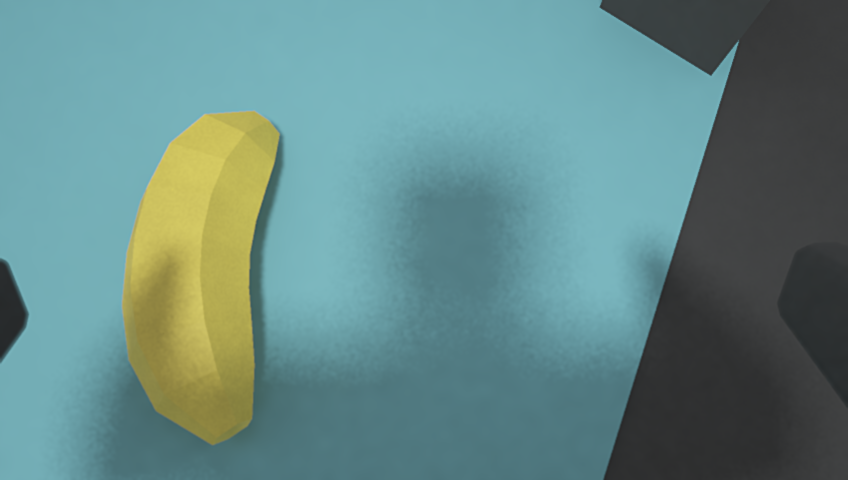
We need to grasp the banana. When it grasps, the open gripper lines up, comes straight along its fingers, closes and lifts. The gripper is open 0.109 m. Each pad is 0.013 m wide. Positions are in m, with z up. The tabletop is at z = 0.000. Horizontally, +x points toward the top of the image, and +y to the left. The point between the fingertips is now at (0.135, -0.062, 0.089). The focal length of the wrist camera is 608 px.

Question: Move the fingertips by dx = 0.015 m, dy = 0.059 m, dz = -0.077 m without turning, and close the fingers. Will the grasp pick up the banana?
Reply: Yes.
